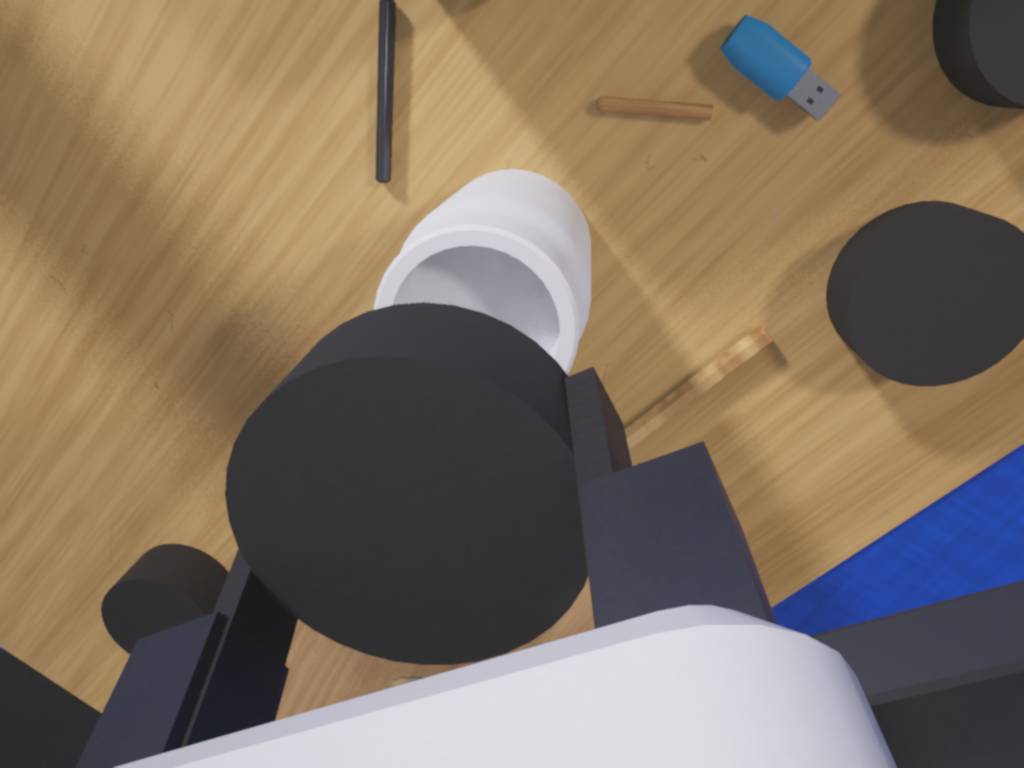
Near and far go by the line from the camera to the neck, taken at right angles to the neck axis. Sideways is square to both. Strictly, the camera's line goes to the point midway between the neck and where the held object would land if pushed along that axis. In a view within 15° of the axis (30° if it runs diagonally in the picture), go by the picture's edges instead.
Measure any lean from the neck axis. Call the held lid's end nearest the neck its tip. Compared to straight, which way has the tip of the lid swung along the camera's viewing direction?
Toward the camera
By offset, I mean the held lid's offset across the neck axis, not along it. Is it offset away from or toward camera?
Away
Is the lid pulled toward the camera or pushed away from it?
pushed
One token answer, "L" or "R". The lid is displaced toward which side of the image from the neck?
R
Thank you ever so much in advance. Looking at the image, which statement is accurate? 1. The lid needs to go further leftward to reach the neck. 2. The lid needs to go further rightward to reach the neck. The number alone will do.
1
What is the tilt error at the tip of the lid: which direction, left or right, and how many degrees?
Left, 1.5°
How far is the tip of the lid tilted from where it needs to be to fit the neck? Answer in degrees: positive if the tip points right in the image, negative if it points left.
-1.5°
